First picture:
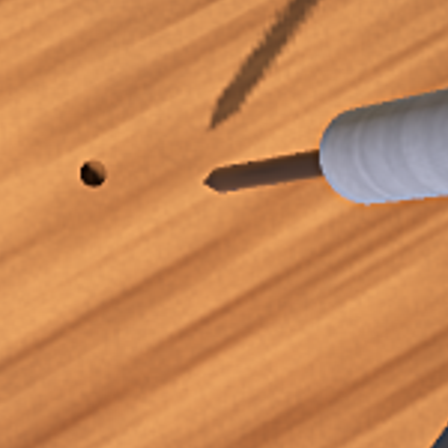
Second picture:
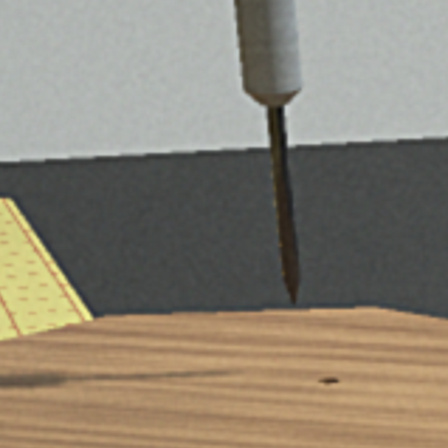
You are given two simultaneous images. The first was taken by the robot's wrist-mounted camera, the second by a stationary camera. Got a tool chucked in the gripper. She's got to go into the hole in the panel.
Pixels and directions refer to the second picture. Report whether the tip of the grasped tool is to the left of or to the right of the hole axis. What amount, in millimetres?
left, 4.0 mm
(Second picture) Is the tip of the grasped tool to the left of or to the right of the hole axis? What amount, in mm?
left, 4.0 mm
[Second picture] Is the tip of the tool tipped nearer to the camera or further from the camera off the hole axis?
further
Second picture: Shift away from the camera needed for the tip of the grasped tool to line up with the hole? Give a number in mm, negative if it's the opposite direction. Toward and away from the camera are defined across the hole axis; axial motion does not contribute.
-6.4
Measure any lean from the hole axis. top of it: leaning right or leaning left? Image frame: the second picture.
left
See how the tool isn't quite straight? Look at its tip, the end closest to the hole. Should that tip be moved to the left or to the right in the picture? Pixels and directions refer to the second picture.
Left
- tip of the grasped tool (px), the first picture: (204, 182)
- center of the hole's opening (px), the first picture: (93, 173)
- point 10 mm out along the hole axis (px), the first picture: (134, 171)
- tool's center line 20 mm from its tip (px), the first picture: (309, 165)
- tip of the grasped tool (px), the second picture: (294, 304)
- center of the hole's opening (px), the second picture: (328, 381)
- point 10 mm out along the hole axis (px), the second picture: (325, 307)
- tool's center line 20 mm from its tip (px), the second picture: (279, 156)
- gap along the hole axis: 9.1 mm
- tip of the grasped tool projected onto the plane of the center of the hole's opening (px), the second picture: (297, 370)
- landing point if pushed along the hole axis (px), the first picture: (164, 183)
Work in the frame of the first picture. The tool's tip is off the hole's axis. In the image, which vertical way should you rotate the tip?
Up
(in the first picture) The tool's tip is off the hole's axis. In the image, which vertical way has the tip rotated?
Down
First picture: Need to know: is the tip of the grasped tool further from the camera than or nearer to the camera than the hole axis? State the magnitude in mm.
further, 7.4 mm
